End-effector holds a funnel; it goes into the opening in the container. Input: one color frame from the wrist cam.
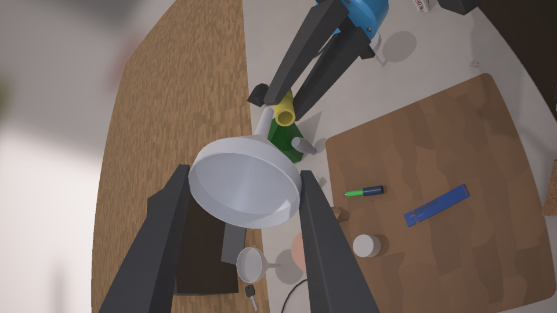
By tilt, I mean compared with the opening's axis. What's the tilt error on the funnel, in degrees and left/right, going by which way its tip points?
12° right

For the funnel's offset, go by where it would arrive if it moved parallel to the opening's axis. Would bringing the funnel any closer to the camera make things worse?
Yes

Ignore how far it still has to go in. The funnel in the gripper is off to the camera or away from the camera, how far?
To the camera, 7.7 mm.

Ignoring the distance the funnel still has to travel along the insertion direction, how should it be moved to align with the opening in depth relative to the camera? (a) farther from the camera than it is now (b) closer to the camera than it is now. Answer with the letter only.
a

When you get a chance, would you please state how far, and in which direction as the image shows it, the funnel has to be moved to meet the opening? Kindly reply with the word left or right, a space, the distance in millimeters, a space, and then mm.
right 11.0 mm

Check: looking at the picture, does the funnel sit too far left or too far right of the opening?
Too far left

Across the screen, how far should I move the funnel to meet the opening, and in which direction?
11.0 mm to the right

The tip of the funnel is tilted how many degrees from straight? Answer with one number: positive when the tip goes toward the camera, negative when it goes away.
+3°
